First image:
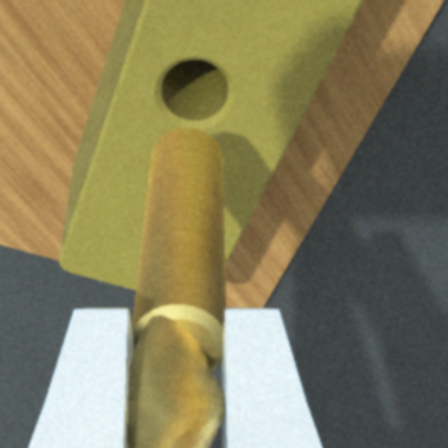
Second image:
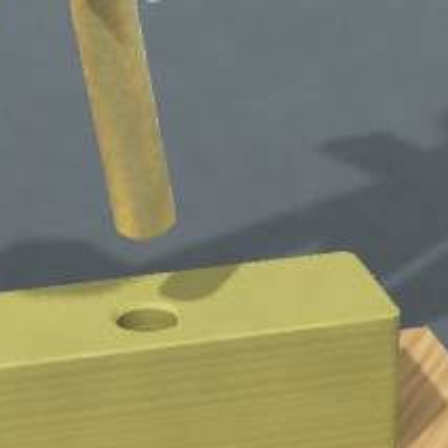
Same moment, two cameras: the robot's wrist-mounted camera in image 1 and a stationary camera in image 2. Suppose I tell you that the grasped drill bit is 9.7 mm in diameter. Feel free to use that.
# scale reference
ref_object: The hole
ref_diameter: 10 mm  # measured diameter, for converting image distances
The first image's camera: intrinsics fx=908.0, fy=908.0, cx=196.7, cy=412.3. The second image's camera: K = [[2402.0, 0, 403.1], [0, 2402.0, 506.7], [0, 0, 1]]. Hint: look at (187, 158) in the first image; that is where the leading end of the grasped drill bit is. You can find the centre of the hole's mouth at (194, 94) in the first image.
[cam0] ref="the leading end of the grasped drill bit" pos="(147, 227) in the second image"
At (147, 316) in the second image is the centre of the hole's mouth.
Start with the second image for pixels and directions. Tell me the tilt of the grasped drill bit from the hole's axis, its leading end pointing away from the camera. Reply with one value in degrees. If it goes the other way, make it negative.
6
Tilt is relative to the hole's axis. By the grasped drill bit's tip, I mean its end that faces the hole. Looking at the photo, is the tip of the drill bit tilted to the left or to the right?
To the right.
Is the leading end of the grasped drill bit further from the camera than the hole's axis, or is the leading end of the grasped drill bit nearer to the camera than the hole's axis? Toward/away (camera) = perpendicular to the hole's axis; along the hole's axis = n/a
nearer
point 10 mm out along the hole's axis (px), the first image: (194, 133)
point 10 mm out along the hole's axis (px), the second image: (144, 259)
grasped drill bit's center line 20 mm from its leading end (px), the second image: (125, 114)
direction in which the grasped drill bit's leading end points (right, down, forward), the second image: [0.11, 0.80, 0.59]
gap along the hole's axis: 15.9 mm
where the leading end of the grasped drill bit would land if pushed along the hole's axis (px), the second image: (150, 318)
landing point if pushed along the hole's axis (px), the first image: (187, 94)
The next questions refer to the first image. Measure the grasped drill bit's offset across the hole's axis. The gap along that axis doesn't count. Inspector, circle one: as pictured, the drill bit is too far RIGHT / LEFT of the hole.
Left
